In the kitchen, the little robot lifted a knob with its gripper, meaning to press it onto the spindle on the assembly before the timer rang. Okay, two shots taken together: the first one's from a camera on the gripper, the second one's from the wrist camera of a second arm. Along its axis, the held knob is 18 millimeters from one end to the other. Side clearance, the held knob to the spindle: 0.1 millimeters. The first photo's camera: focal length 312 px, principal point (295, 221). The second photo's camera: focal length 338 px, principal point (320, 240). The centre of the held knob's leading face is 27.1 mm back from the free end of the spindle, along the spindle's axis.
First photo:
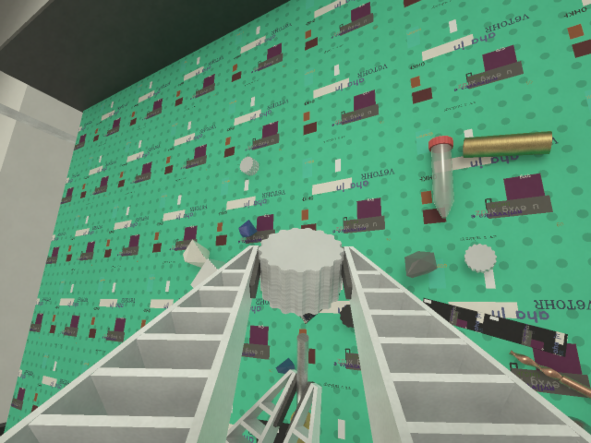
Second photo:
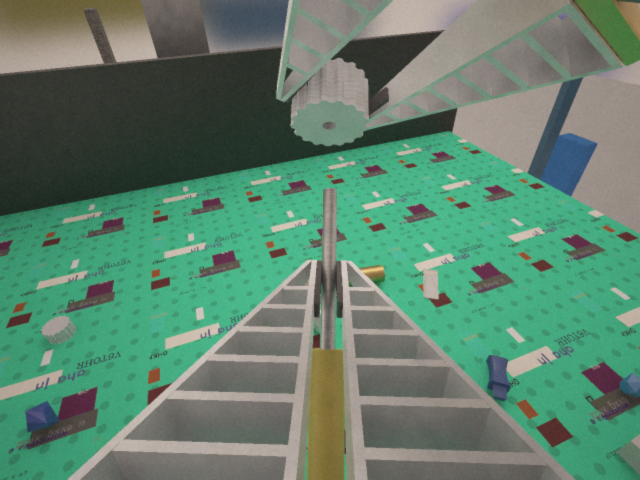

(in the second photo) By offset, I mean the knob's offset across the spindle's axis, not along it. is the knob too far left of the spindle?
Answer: yes
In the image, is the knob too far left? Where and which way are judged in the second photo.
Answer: Yes
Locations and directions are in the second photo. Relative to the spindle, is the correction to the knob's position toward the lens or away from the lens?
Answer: Away from the lens
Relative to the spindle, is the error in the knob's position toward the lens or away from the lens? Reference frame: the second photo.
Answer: Toward the lens
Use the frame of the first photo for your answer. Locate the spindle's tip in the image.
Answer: (302, 337)
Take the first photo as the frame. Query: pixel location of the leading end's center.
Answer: (300, 287)
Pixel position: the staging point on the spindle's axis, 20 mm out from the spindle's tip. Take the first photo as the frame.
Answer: (303, 301)
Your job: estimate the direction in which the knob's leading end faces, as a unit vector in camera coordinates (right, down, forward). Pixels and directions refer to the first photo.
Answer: [0.00, 0.90, 0.44]
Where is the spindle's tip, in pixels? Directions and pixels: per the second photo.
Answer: (330, 190)
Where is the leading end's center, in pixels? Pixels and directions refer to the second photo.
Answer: (329, 125)
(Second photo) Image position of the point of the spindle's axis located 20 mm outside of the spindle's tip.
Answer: (330, 143)
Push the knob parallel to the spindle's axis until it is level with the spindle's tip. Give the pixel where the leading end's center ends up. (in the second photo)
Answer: (328, 189)
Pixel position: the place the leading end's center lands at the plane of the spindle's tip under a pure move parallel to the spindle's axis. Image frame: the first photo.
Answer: (300, 338)
